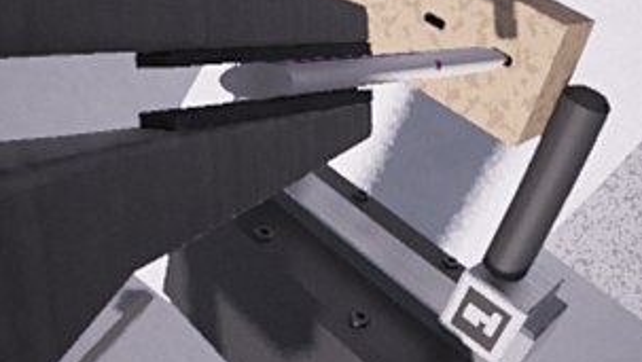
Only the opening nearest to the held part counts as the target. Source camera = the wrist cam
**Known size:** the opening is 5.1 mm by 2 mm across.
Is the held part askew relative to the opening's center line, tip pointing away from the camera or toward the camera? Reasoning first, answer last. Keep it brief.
Tip at (496, 57)
50 mm back along its center line: (319, 74)
If it were straight, that would be at (305, 98)
The difference has a component of 17.1 px toward the camera
At about 5.98 px/mm, that's 17.1 / 5.98 = 2.9 mm
Its back end leans asin(2.9 / 50) = 3° that way, so its tip points away from the camera
=> Away

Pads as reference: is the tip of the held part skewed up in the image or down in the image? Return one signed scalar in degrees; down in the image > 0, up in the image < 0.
0

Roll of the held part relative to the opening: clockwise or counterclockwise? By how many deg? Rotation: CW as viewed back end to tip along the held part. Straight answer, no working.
Counterclockwise, 28°

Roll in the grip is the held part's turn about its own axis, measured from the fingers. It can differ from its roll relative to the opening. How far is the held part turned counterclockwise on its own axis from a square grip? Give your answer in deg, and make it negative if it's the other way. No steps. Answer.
0

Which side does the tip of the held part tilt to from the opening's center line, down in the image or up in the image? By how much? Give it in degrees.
Down, 3°

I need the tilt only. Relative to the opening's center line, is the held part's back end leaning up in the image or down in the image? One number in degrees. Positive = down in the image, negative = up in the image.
-3

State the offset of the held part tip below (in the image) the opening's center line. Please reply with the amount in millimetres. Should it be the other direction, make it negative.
-0.1

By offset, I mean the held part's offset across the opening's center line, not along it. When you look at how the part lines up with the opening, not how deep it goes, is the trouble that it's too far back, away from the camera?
No

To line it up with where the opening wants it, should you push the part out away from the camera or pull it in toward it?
Push out
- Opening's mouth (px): (500, 57)
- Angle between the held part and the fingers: 0°
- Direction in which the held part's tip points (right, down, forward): [0.66, -0.04, 0.75]
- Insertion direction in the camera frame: [0.69, -0.10, 0.72]
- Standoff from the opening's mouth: 4.7 mm
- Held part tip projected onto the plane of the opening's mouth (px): (508, 54)
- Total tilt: 4°
